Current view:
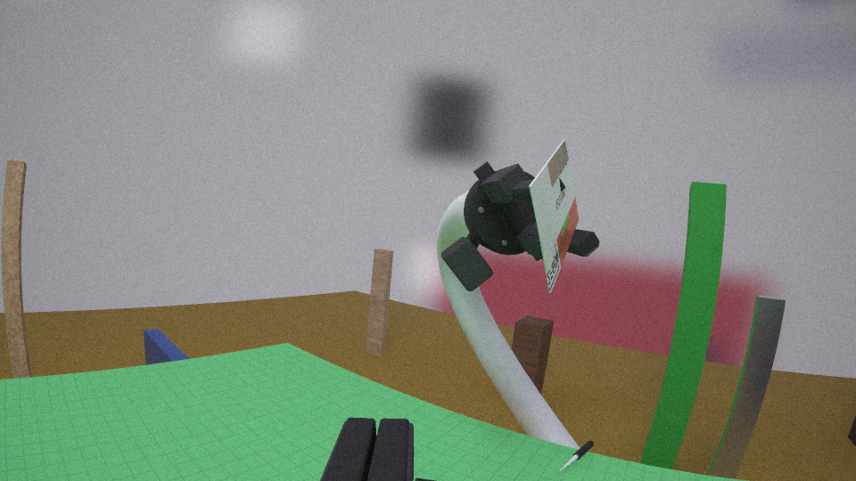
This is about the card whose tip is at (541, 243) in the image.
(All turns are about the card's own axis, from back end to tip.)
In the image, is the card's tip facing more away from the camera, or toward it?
toward
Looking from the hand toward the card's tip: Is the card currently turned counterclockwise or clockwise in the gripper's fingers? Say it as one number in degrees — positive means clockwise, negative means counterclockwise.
-24
